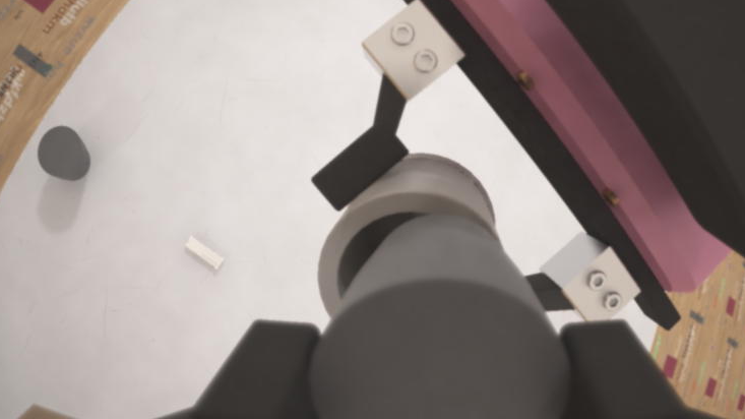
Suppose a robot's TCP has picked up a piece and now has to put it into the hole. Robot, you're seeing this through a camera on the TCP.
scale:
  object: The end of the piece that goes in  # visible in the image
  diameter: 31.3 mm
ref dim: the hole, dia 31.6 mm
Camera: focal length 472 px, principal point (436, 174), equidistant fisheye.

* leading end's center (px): (439, 279)
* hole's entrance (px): (412, 285)
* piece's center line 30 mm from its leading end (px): (439, 365)
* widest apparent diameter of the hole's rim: 152 px
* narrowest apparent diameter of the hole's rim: 137 px
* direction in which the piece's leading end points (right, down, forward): [0.01, -0.19, 0.98]
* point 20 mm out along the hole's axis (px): (406, 333)
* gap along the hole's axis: 4 mm
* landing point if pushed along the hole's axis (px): (439, 272)

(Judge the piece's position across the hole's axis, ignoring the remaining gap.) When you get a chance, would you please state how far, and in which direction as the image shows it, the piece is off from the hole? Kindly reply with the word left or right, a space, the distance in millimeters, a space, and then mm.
right 5 mm

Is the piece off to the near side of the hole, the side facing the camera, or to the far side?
near

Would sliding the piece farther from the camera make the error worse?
No
